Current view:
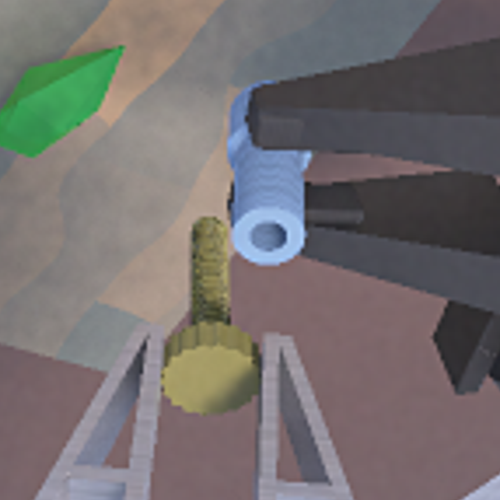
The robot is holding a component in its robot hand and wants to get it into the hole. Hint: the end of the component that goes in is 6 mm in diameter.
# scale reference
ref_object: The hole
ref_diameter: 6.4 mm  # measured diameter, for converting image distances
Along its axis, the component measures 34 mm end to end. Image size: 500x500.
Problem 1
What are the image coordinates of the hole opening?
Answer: x=268, y=236
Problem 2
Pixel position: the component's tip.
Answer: x=209, y=229
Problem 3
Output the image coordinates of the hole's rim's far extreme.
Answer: x=267, y=251
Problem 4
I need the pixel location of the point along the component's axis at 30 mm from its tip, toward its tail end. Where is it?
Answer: x=210, y=359
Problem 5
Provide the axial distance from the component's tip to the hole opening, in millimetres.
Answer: 2 mm
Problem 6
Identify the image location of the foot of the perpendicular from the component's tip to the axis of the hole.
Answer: x=268, y=243
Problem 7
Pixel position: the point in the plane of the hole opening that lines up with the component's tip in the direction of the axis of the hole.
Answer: x=209, y=223
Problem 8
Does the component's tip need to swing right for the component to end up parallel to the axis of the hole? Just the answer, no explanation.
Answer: Yes
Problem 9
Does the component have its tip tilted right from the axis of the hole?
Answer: No
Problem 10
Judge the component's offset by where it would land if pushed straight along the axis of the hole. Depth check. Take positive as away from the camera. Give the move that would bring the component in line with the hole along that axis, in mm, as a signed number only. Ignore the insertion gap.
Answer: +2
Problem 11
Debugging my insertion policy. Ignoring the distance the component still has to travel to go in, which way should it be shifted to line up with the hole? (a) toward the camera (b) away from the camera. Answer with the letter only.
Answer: b
